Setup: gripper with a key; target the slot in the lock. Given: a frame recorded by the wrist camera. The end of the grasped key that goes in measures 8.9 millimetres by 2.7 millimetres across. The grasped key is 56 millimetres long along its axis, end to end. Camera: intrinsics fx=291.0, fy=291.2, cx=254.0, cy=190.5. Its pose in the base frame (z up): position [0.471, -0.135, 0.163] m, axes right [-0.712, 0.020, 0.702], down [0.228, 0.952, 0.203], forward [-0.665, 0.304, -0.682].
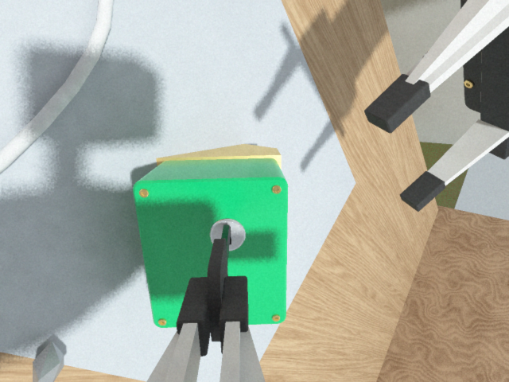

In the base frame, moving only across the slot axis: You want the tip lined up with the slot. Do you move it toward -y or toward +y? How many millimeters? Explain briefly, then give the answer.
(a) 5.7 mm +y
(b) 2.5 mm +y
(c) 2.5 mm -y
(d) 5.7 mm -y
Move to the right ≈ 0.4 mm, along [-0.72, 0.18, 0.67]
Move away from the viewer ≈ 2.5 mm, along [0.13, 0.98, -0.12]
y: 0.4 × 0.18 + 2.5 × 0.98 = 2.5 mm
Answer: b

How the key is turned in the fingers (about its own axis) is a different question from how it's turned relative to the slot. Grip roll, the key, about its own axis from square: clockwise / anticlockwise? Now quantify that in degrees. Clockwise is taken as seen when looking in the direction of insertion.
0°

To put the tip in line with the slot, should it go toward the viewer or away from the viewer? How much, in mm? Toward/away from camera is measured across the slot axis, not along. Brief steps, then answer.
Tip at (227, 230), slot at (227, 235)
Gap along the axis ≈ 0.2 mm
Pushed straight in, it lands at (227, 230)
Its miss has a component of 4.8 px toward the viewer
Scale that way ≈ 1.91 px/mm
Offset = 4.8 / 1.91 = 2.5 mm
Answer: Away, 2.5 mm

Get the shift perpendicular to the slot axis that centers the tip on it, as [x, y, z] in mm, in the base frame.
[0.0, 2.6, 0.0]

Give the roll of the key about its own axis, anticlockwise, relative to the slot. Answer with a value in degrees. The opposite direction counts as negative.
0

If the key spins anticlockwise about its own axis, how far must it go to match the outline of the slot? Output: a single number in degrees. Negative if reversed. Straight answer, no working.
0

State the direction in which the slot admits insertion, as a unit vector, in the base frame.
[-0.68, 0.00, -0.73]

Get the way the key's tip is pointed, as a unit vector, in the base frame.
[-0.68, 0.00, -0.73]

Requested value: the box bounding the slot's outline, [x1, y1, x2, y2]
[223, 226, 231, 244]

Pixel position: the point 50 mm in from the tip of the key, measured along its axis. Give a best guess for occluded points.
(217, 300)

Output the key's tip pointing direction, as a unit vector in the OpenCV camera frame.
[-0.03, -0.30, 0.95]

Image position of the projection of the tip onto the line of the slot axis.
(227, 235)
